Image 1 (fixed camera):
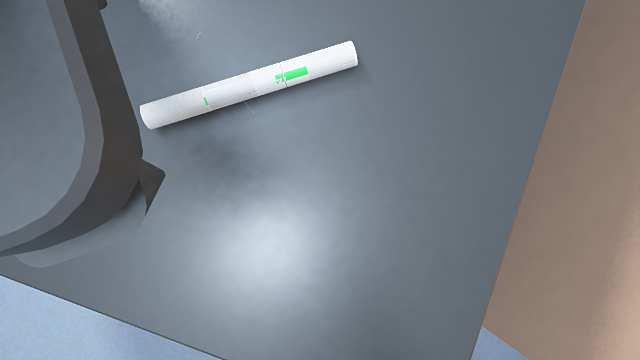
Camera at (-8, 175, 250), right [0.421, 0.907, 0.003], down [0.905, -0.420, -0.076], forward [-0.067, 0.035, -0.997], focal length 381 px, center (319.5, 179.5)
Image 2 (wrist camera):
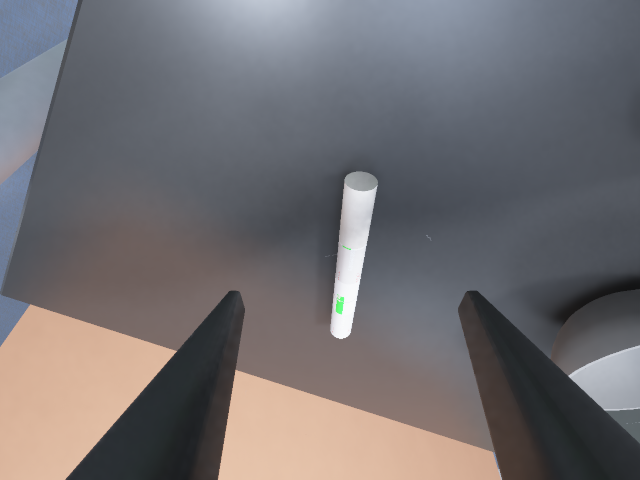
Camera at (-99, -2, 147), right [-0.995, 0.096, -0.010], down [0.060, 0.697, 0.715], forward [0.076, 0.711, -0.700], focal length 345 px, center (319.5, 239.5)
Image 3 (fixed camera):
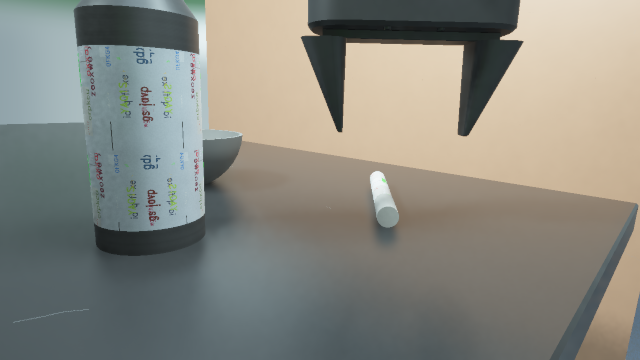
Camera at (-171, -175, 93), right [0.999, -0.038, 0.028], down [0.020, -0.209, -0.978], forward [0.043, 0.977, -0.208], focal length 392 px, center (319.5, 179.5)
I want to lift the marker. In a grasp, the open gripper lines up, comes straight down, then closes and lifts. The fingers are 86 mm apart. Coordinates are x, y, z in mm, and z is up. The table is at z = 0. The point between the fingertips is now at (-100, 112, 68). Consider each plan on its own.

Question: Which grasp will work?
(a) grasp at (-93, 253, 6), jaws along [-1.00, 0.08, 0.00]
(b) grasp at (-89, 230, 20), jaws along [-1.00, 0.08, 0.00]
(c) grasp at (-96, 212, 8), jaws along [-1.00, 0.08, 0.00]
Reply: (c)
